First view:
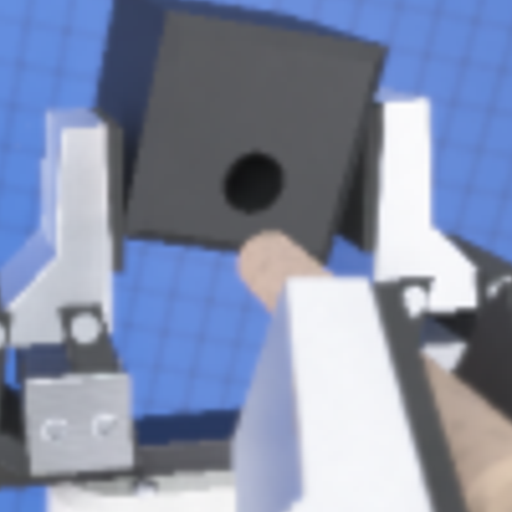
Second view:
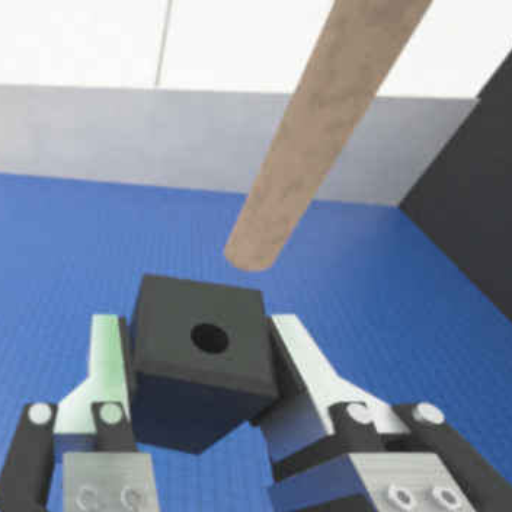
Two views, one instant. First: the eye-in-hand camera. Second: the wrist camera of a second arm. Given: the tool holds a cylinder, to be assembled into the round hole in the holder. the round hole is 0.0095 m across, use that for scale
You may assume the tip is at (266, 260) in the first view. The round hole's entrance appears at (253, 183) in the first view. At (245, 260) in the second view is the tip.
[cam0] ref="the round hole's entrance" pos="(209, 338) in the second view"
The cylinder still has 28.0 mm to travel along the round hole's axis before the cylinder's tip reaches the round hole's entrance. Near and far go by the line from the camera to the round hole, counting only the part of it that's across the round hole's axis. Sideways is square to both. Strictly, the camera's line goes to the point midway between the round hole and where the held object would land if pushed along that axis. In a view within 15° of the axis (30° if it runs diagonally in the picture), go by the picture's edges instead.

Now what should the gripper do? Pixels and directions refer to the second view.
Tilt the cylinder's tail end 3.6° to the right, pivoting on its tip. Move the cylinder 2.3 mm to the right and 5.9 mm further from the camera. Then slide it straight in.
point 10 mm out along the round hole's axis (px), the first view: (271, 199)
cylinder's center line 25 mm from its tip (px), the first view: (320, 313)
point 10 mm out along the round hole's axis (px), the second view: (226, 312)
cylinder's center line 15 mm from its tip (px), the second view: (293, 168)
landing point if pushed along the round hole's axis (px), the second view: (191, 349)
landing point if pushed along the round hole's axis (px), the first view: (217, 206)
